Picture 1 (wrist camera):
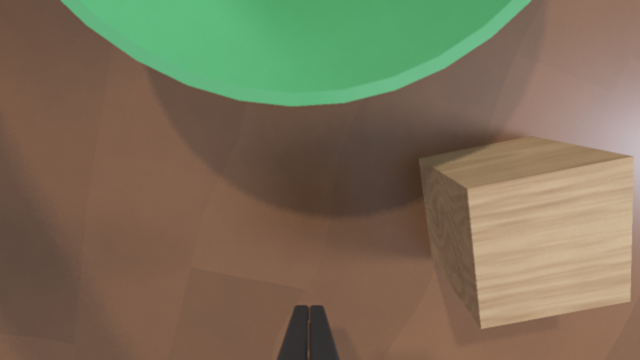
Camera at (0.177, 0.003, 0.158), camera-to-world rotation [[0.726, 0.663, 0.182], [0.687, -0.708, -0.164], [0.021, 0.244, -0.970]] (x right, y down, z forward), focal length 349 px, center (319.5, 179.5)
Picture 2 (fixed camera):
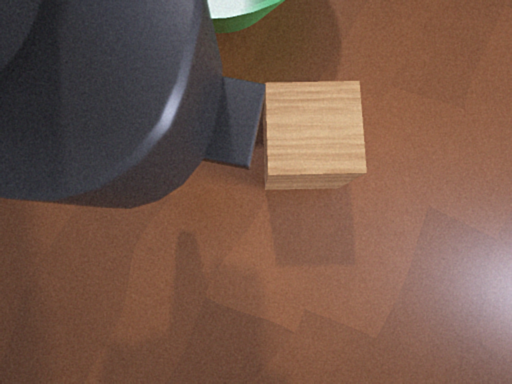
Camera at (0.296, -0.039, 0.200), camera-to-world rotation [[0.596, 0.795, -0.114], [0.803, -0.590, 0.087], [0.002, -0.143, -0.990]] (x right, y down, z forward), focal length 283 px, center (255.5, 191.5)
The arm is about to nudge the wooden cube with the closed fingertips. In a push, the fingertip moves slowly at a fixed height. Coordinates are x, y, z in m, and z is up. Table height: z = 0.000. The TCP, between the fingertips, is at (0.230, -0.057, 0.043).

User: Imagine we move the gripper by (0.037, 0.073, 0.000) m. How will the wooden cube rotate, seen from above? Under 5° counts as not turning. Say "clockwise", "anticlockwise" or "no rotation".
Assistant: no rotation

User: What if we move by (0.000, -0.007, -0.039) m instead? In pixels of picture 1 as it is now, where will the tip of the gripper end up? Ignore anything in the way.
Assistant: (300, 272)

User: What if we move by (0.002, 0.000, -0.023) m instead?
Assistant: (312, 282)

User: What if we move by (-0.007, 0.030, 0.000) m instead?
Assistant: (351, 247)

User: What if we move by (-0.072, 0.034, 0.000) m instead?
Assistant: (217, 112)
